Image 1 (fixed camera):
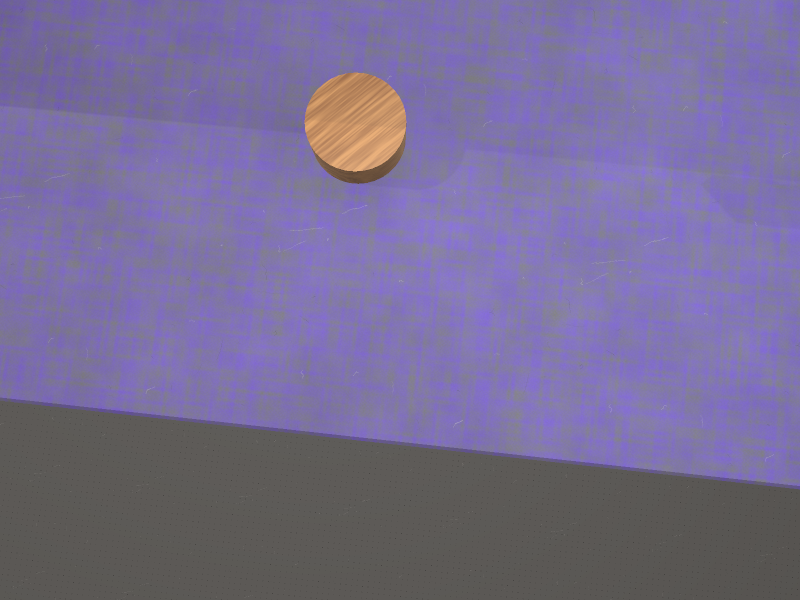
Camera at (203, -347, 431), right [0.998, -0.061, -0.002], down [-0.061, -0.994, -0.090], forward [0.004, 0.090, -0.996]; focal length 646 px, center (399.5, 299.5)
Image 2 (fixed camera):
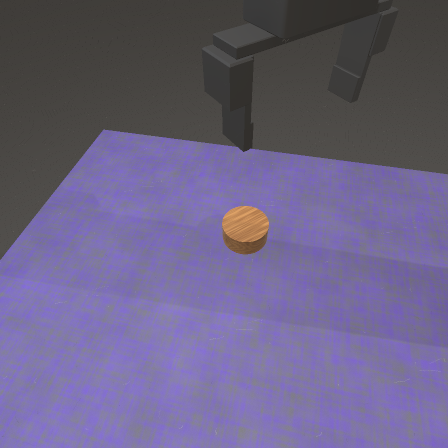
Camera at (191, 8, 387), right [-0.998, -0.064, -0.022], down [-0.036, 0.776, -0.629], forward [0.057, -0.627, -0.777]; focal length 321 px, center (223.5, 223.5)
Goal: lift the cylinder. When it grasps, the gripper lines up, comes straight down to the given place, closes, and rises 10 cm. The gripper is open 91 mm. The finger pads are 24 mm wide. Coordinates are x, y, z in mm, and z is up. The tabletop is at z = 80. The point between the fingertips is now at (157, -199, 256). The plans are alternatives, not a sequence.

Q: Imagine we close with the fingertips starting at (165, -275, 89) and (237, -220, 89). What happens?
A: It slips out as the fingers close.

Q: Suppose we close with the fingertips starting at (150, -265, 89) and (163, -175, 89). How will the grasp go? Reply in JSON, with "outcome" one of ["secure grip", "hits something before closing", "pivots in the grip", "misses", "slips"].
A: {"outcome": "slips"}

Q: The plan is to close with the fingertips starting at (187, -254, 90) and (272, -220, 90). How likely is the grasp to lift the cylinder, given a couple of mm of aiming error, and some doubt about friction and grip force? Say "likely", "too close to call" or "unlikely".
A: unlikely

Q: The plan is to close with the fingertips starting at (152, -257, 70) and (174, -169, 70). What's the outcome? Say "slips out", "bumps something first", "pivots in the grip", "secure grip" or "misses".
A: bumps something first

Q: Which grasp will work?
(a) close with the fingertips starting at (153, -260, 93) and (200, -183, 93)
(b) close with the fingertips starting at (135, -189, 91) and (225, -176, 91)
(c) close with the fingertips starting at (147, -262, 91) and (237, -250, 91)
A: (a)

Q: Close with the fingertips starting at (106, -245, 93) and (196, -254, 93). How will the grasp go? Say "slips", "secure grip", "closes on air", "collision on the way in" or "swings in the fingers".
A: collision on the way in

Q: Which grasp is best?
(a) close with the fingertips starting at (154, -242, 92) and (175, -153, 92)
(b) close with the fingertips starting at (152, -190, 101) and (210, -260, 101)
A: (b)

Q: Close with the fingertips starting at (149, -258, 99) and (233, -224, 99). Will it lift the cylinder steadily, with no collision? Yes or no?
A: Yes

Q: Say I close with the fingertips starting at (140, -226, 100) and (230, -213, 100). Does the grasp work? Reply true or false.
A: true
